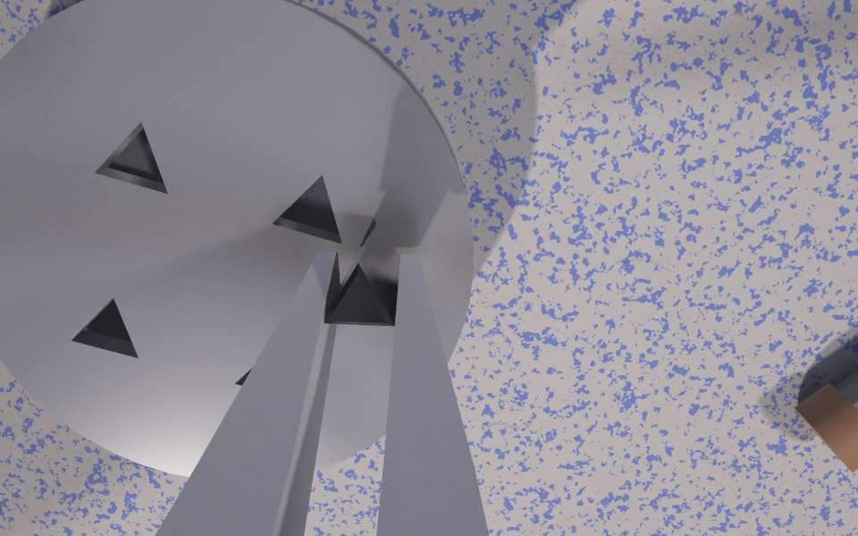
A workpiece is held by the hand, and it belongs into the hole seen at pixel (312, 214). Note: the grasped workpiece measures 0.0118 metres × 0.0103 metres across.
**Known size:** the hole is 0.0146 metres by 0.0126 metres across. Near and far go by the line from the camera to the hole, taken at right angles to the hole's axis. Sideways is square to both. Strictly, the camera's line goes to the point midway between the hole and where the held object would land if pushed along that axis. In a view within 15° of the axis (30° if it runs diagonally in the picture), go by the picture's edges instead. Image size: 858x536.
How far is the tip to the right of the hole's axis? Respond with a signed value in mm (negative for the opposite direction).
15.1
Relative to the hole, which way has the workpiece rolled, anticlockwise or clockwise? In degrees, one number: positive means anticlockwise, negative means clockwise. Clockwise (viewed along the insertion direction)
15
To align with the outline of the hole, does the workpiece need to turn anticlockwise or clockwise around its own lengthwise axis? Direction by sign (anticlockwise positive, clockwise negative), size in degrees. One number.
-15
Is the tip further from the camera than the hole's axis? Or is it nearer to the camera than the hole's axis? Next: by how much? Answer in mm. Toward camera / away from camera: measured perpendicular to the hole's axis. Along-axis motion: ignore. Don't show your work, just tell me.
further, 1.0 mm
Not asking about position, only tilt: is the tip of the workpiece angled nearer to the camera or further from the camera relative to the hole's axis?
further
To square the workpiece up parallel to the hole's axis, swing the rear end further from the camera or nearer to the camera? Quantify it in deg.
further, 2 degrees
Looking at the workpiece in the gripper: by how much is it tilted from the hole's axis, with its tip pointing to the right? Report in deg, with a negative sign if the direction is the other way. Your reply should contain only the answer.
3
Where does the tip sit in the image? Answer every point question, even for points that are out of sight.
[378, 252]
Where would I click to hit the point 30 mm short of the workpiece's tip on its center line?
[358, 302]
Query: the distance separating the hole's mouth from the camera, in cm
13.8 cm
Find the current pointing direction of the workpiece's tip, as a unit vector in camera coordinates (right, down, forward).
[0.03, -0.29, 0.96]
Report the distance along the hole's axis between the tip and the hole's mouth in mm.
2.1 mm
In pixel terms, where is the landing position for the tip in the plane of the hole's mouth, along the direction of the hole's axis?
[379, 249]
